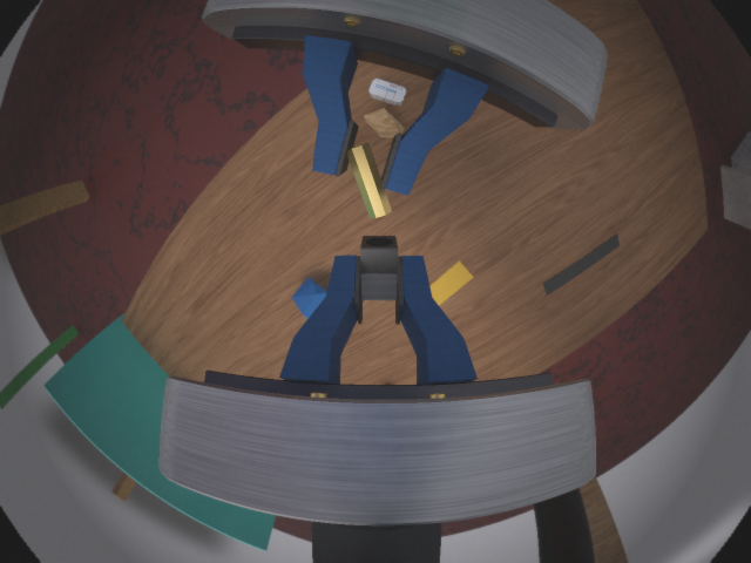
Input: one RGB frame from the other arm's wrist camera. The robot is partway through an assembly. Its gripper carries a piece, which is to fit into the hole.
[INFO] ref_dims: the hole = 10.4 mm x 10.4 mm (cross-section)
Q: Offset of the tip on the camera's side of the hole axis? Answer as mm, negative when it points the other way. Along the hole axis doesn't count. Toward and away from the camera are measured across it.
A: -2

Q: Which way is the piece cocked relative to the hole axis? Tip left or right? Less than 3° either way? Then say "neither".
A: right

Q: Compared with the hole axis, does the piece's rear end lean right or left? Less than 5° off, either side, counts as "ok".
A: left

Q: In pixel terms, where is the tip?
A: [380, 214]

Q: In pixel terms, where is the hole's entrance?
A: [379, 241]

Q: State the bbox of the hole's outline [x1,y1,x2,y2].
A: [366, 237, 392, 246]

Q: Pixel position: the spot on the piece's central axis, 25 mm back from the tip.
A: [360, 154]

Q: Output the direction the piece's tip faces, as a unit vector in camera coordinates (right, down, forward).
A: [0.31, 0.83, 0.46]

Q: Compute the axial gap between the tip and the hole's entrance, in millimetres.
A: 11 mm

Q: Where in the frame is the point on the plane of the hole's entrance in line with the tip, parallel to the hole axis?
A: [380, 239]

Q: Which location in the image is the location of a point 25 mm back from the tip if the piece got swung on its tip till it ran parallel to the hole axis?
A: [381, 151]
